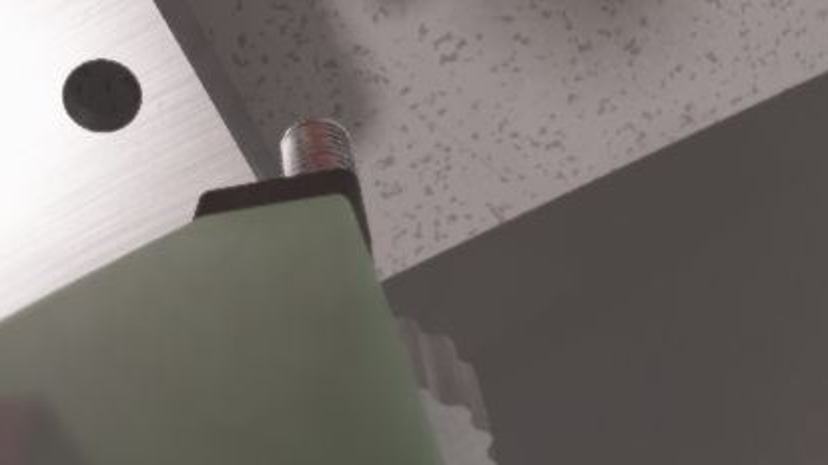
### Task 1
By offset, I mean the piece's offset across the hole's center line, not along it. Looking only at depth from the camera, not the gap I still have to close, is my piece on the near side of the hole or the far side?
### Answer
It's on the far side.
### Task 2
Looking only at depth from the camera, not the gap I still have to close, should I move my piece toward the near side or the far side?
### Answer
Toward the near side.
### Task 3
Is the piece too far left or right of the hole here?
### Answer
right
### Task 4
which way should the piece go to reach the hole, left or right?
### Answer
left
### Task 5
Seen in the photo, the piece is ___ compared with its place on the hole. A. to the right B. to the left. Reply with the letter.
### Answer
A
